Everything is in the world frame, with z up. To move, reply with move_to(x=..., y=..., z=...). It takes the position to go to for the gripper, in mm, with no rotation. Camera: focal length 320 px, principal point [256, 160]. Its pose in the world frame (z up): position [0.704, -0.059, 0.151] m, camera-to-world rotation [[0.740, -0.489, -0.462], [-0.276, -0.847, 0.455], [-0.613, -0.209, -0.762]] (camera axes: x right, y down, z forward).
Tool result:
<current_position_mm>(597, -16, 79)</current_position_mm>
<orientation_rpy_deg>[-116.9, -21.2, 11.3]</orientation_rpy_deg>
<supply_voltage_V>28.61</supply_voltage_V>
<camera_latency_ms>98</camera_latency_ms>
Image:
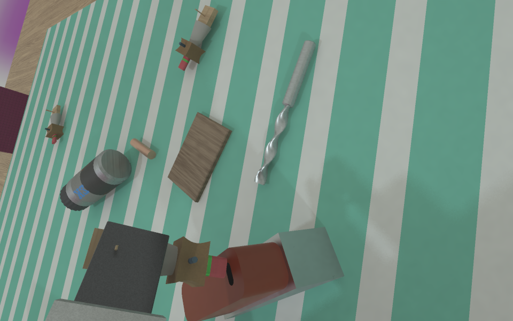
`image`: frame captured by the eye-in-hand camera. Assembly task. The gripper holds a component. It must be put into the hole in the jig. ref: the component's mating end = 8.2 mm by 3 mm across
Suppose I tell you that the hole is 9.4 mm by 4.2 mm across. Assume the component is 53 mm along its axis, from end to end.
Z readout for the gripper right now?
79

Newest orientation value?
[-116.9, -21.2, 11.3]

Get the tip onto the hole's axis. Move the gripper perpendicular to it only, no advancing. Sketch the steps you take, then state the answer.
Now at (597, -16, 79)
Move by (0, -3, 0)
x: 597 + 0 = 597
y: -16 - 3 = -19
z: 79 + 0 = 79
=> move_to(x=597, y=-19, z=79)
